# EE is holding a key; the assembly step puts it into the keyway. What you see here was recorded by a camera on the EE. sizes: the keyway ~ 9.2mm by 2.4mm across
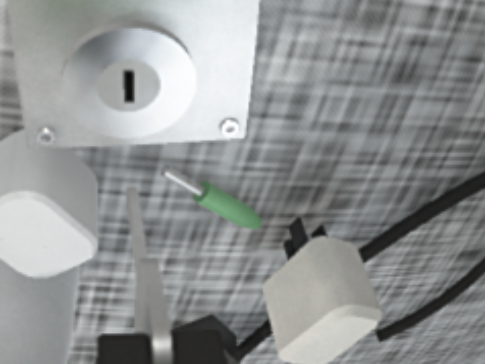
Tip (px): [130, 192]
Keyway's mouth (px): [128, 86]
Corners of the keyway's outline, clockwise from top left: [123, 70], [133, 69], [134, 102], [124, 102]
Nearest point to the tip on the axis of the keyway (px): [130, 99]
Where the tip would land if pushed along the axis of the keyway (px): [129, 178]

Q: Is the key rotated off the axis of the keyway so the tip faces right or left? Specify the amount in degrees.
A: Left, 3 degrees

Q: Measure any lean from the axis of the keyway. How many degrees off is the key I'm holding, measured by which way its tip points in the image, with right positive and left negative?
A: -3°

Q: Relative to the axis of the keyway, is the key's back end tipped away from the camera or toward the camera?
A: Toward

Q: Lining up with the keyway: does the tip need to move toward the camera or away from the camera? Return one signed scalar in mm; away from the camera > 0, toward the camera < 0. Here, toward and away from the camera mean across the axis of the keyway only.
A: -29.4

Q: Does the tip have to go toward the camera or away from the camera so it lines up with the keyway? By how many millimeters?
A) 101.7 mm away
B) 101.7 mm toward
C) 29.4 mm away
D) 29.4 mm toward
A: D

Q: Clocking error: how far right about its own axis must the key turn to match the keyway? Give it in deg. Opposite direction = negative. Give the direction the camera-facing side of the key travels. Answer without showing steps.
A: -3
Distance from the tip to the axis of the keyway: 29.5 mm
